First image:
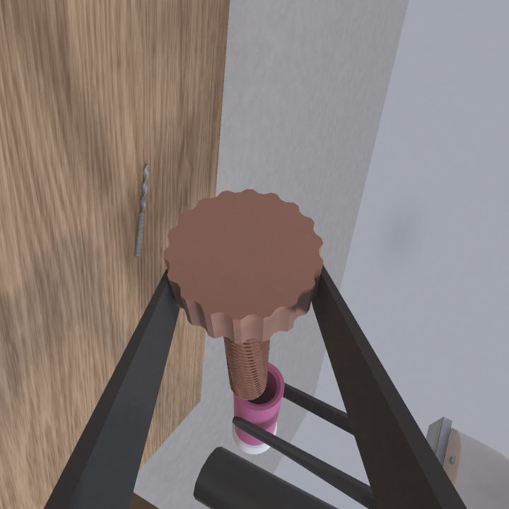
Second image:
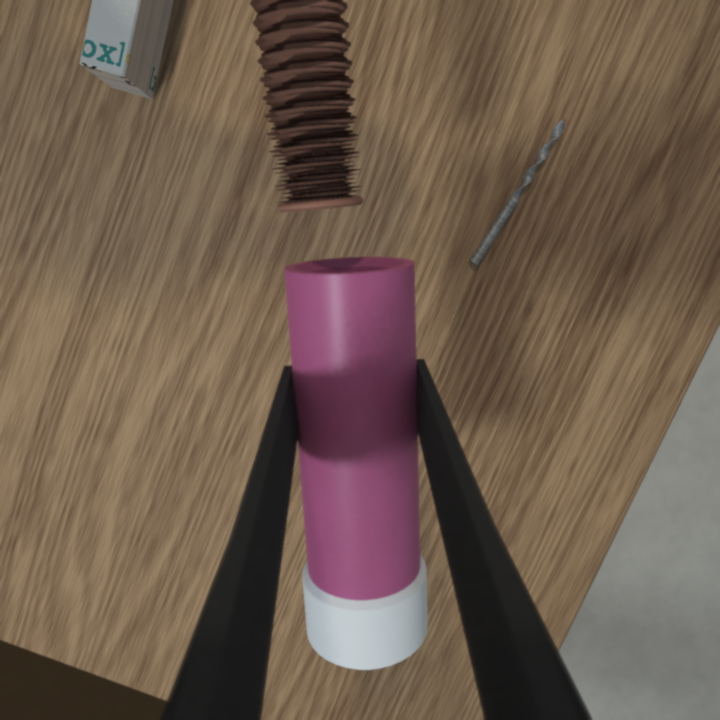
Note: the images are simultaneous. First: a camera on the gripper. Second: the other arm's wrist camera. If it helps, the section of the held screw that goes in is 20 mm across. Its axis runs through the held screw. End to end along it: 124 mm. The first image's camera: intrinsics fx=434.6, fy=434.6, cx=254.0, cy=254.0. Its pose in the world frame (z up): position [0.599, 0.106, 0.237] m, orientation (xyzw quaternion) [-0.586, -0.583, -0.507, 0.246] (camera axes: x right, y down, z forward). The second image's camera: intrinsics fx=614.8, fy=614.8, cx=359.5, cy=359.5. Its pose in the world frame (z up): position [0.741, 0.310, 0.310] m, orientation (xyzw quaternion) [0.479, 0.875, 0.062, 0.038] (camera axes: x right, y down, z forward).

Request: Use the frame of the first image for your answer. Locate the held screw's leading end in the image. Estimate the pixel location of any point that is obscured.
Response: [248, 382]
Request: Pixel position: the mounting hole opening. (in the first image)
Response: [258, 384]
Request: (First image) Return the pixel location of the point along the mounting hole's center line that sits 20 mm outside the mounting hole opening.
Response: [260, 370]
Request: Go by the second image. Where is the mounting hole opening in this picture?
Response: [349, 264]
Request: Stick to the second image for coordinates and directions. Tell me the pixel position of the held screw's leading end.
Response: [320, 208]
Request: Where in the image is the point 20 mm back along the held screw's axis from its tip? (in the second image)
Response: [310, 112]
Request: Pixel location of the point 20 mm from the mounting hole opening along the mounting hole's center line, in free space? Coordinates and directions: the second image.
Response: [344, 170]
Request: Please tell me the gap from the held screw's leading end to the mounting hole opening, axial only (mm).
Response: 12.3
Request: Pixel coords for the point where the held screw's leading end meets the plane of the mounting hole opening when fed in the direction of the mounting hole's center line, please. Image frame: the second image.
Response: [324, 263]
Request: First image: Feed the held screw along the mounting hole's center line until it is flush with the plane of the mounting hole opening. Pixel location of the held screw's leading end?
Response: [247, 390]
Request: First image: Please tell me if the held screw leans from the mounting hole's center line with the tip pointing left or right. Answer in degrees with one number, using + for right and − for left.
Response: 1.5
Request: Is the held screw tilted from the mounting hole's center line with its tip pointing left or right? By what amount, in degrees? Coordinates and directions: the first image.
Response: 1.5° right
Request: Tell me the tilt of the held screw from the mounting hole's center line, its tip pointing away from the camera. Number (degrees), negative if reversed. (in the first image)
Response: 2.3
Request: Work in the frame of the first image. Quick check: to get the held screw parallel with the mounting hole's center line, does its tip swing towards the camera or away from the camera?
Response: Towards
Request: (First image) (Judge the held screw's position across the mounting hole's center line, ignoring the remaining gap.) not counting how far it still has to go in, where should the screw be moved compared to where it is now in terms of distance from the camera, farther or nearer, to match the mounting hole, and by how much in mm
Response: farther, 3.8 mm
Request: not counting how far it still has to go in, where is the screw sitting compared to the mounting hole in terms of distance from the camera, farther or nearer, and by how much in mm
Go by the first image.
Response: nearer, 3.8 mm
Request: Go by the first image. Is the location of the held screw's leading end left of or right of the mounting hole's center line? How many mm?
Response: 5.9 mm left
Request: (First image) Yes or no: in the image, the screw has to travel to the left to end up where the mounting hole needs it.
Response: No
